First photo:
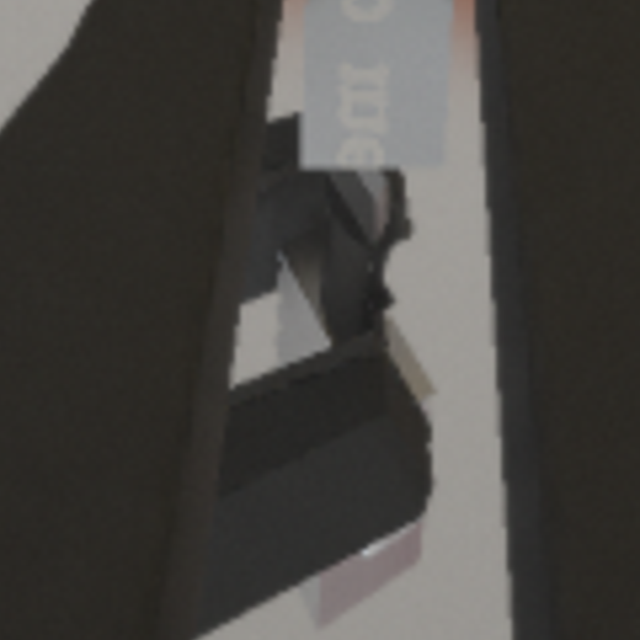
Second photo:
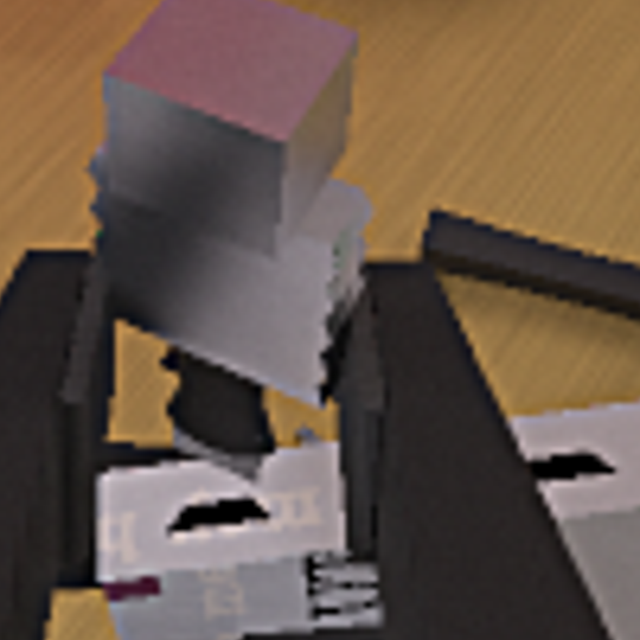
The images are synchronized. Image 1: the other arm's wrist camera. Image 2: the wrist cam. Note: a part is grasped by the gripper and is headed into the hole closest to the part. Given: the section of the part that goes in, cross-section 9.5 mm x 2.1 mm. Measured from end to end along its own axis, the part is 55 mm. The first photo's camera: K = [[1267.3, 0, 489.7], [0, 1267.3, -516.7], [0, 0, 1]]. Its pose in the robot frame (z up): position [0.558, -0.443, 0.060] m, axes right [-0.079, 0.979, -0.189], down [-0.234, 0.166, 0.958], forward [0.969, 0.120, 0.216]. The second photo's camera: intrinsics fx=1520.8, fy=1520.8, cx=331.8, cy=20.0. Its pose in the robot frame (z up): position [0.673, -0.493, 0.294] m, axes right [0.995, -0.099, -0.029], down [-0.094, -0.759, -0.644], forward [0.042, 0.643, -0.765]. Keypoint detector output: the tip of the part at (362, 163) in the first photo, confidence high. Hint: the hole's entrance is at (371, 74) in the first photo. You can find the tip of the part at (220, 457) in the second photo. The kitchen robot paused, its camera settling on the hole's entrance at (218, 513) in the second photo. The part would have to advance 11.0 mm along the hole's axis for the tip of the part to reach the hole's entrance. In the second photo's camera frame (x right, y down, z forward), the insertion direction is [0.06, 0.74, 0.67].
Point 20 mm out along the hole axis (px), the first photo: (365, 251)
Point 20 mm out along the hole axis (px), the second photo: (195, 401)
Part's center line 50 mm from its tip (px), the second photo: (232, 98)
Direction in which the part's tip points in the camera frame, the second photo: [-0.07, 0.73, 0.68]
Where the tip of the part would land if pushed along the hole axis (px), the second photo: (232, 516)
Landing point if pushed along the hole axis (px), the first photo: (366, 65)

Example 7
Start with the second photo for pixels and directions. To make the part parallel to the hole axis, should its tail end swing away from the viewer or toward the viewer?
Away

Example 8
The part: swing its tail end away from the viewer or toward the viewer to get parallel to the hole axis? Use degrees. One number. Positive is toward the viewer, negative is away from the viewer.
-2

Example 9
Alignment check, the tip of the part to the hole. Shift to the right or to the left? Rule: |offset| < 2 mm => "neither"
neither

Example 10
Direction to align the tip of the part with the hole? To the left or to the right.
Left

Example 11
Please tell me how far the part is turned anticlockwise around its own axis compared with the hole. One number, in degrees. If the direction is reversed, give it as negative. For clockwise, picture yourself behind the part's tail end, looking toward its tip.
-31

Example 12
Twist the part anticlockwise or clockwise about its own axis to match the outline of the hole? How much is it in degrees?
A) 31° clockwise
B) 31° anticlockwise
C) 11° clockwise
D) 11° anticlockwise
B

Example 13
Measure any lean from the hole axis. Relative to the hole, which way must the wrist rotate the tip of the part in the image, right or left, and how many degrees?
Right, 7 degrees

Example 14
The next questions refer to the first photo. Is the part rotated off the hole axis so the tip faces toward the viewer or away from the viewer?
Toward

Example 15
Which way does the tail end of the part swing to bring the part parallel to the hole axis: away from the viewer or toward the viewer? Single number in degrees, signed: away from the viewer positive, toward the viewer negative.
-7
